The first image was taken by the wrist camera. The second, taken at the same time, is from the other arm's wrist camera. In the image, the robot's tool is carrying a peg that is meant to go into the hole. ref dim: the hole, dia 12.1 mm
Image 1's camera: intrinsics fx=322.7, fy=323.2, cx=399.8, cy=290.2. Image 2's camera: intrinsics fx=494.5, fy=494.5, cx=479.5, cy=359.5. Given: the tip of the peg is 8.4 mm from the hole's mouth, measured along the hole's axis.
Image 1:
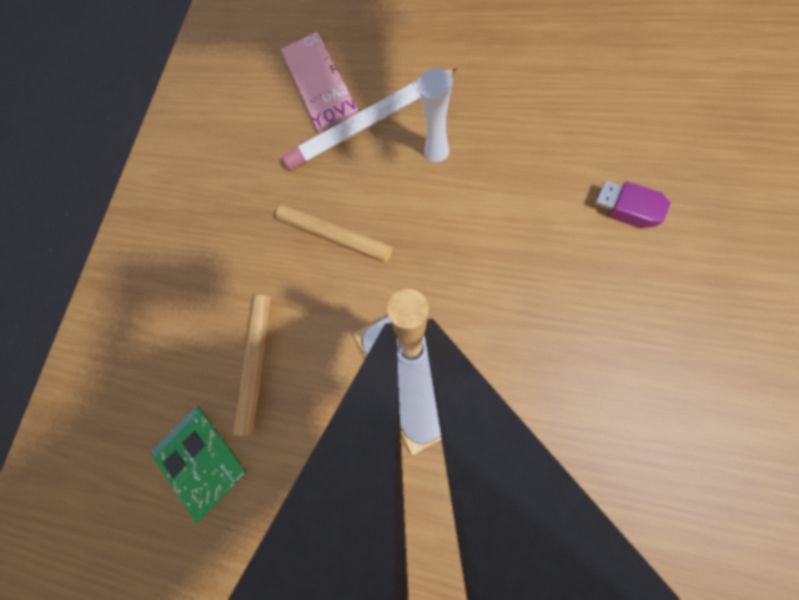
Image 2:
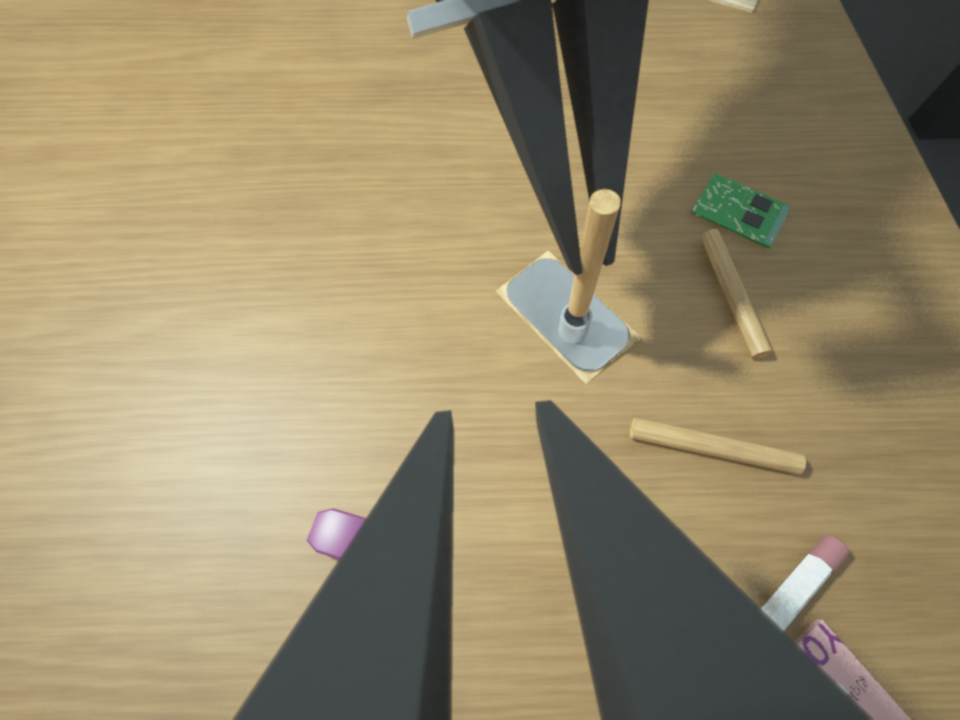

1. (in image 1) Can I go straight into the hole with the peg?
Yes. It's lined up and straight, so guide it straight in.
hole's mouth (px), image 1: (411,348)
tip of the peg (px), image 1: (411,346)
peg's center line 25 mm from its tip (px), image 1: (410,338)
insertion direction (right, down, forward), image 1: [0.05, 0.28, 0.96]
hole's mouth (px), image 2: (576,315)
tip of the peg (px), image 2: (578,307)
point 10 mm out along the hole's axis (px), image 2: (579,305)
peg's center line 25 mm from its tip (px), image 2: (585,279)
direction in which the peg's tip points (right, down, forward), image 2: [0.07, 0.35, 0.93]
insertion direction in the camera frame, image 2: [0.07, 0.36, 0.93]
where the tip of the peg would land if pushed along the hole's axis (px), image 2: (576,315)
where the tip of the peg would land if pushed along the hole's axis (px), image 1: (411,348)
